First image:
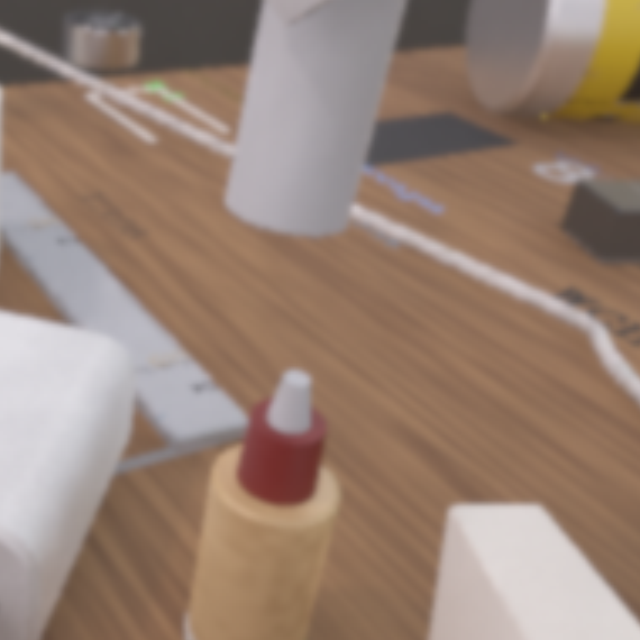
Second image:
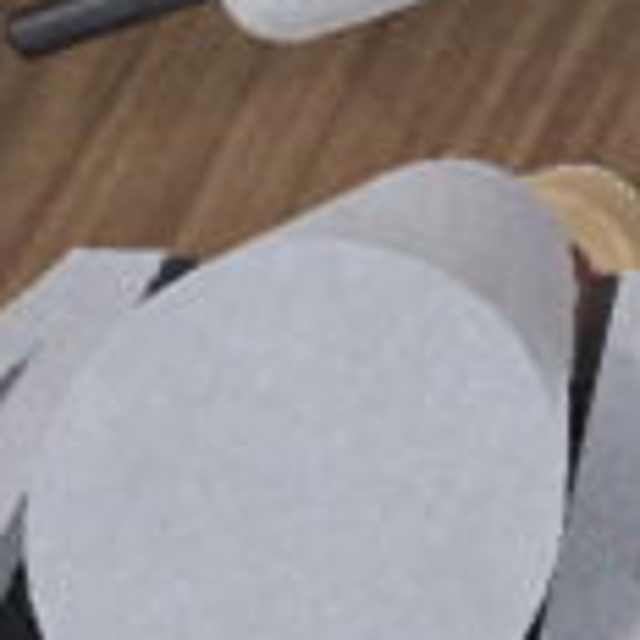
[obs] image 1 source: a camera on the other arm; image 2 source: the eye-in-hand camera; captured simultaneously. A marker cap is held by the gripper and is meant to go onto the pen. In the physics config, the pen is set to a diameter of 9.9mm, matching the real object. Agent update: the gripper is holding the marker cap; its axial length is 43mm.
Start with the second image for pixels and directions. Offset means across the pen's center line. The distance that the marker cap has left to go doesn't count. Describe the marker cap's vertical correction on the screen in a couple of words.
Move it down
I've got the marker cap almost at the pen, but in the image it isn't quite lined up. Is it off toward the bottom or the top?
top
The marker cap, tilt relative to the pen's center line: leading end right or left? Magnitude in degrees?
Left, 5 degrees
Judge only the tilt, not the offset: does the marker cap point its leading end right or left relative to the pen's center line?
Left
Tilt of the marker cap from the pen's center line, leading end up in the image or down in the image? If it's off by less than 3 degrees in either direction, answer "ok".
ok
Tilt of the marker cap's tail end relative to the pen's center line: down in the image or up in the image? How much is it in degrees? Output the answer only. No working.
0 degrees
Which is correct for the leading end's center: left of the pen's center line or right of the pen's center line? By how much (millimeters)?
0 mm
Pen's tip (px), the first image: (297, 378)
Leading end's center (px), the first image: (286, 213)
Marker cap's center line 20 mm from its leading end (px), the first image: (329, 21)
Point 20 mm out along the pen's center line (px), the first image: (330, 217)
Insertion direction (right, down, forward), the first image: [-0.07, 0.87, 0.50]
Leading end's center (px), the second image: (443, 291)
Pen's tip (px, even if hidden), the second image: (498, 333)
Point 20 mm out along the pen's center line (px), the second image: (440, 394)
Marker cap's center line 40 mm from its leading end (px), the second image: (319, 480)
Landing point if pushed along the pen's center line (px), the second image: (497, 252)
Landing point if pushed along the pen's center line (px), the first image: (258, 363)
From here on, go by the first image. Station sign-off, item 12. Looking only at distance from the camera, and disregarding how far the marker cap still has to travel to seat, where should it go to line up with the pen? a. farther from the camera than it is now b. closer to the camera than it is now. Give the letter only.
b
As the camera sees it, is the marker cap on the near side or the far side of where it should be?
the far side
